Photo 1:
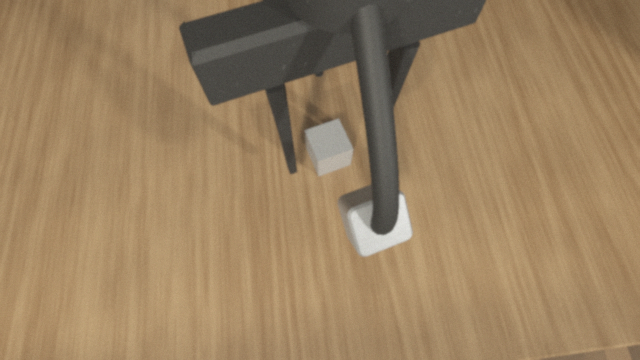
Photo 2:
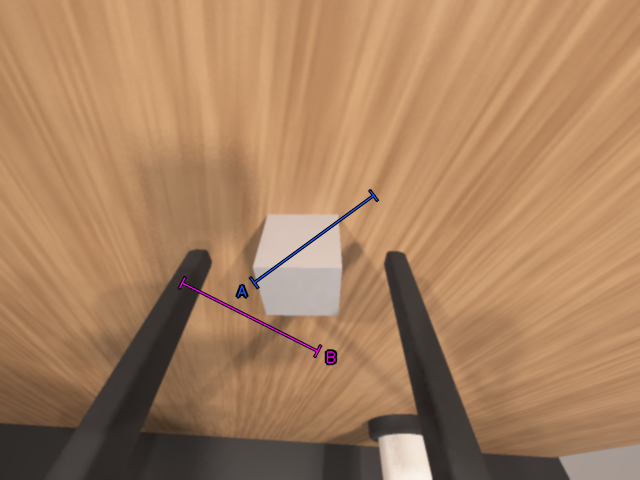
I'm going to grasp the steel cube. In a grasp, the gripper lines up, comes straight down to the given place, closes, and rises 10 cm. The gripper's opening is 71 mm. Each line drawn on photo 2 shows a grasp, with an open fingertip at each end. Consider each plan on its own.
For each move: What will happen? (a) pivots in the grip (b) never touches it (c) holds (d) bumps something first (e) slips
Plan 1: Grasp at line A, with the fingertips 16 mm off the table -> e
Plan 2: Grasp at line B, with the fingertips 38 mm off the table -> b
